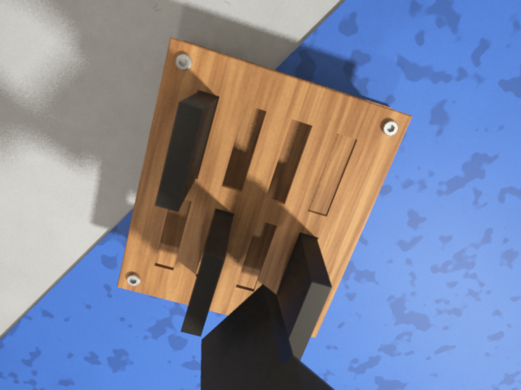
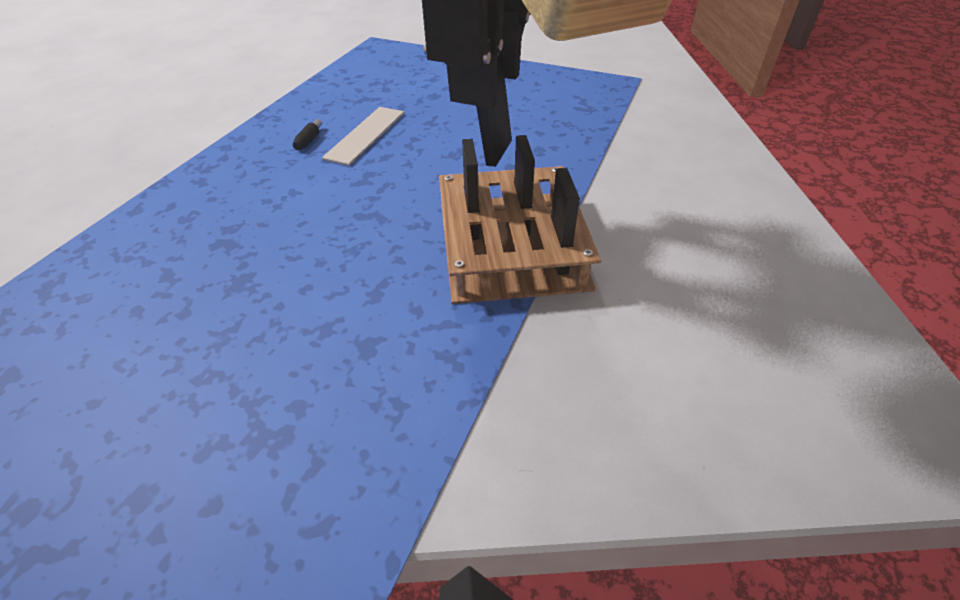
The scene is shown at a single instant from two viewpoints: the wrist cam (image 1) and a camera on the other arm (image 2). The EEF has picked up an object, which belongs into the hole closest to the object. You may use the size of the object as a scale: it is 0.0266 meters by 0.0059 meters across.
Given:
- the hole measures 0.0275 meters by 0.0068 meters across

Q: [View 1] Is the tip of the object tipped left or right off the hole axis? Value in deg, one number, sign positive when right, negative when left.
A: -8
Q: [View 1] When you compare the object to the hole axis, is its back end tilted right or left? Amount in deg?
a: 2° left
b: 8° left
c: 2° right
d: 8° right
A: d
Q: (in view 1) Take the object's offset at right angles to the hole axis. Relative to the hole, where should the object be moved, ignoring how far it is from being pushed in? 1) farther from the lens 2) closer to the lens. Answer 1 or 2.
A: 2
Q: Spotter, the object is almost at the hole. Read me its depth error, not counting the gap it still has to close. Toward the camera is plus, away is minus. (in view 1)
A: -9 mm
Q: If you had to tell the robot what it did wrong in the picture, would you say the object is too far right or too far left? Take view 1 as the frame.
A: I'd say it's too far left.
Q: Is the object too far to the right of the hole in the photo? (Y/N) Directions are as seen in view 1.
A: N
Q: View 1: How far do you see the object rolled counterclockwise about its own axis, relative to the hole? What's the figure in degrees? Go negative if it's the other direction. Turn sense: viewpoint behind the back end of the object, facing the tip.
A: -28
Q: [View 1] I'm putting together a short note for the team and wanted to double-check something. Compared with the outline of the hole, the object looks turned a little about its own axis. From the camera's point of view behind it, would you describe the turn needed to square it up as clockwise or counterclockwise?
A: Counterclockwise
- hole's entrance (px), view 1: x=255, y=257
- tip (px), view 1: x=238, y=317
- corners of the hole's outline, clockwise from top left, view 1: x=257, y=220, x=277, y=225, x=253, y=291, x=235, y=287
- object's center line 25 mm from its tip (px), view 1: x=246, y=384
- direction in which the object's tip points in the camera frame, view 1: [-0.13, -0.36, 0.92]
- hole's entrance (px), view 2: x=497, y=196
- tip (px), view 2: x=499, y=153
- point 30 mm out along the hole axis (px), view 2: x=497, y=149
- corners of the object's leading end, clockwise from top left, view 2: x=502, y=139, x=512, y=140, x=496, y=167, x=485, y=166
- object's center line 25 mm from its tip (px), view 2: x=493, y=111
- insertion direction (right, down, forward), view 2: [0.02, 0.69, 0.72]
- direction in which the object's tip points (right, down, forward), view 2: [0.15, 0.67, 0.73]
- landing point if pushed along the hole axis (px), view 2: x=498, y=186
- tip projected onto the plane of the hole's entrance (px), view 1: x=241, y=277
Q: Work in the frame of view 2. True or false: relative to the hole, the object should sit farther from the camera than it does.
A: False
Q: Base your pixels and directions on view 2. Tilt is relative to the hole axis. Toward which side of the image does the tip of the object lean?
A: Right
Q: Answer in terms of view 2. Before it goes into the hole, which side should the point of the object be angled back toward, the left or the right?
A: It should be angled back toward the left.
